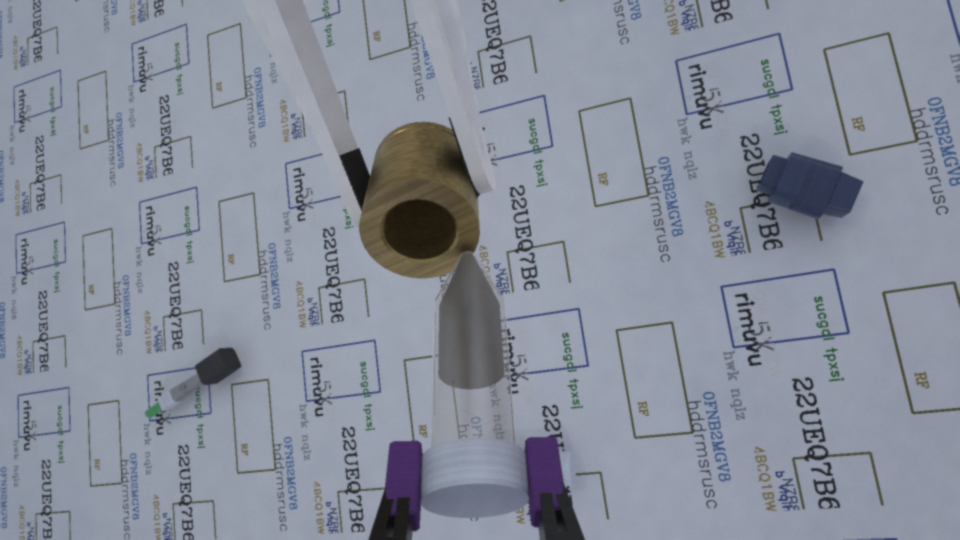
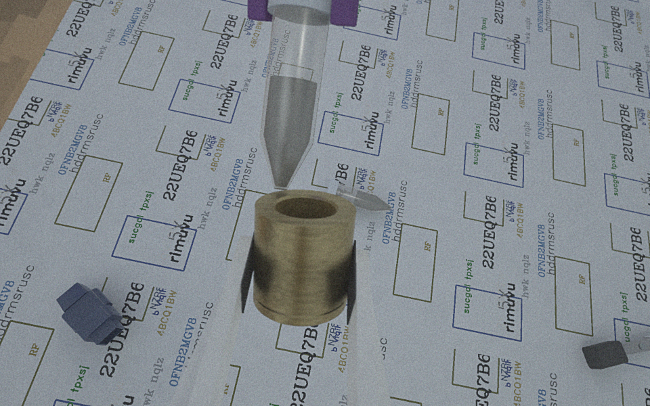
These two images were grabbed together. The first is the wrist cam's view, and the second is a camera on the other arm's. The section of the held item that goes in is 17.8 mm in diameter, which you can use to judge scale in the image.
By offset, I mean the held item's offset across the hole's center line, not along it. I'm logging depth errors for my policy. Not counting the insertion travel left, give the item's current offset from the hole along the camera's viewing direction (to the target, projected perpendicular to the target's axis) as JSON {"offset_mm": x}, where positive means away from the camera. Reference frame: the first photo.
{"offset_mm": 6}
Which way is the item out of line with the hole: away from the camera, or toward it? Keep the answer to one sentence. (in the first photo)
It is out of line away from the camera.
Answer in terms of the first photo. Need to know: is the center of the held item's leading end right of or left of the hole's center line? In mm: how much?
Right, 13 mm
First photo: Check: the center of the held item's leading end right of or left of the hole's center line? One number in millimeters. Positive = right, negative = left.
13
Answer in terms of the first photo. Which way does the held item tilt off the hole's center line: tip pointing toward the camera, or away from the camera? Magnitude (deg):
Toward, 12°
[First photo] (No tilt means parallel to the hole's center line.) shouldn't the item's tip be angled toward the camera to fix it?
no
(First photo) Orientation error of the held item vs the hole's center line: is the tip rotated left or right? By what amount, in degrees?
Left, 1°
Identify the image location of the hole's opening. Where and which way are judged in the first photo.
(419, 232)
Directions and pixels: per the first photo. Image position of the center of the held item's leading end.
(468, 256)
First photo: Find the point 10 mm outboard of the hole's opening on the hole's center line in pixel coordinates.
(417, 256)
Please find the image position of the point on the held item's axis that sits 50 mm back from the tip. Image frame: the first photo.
(473, 435)
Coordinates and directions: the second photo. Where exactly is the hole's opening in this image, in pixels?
(305, 206)
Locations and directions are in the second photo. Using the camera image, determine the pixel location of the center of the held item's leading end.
(280, 188)
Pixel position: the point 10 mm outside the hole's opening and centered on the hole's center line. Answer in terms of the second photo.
(307, 174)
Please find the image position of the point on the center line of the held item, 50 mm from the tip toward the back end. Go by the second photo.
(299, 31)
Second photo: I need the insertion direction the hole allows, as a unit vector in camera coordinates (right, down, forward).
[-0.08, 0.93, 0.35]
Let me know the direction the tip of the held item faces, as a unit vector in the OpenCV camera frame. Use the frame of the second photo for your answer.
[-0.14, 0.98, 0.16]
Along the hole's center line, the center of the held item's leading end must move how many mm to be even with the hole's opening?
1 mm
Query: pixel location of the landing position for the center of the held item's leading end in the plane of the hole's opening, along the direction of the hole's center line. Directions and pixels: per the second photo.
(280, 192)
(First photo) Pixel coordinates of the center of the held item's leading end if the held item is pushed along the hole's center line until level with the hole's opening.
(468, 253)
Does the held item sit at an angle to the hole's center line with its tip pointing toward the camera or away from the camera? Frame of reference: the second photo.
Toward
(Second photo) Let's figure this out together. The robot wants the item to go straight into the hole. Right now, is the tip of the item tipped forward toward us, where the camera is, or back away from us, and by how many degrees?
Forward toward us, 11 degrees.
